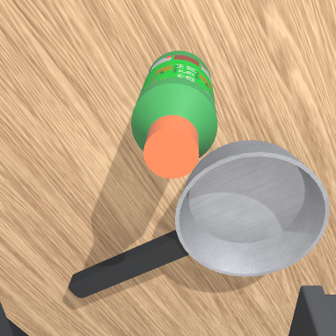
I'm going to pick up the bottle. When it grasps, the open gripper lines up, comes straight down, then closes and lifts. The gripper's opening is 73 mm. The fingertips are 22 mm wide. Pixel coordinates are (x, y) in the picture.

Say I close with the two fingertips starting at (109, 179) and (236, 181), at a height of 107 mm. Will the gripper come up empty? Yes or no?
Yes
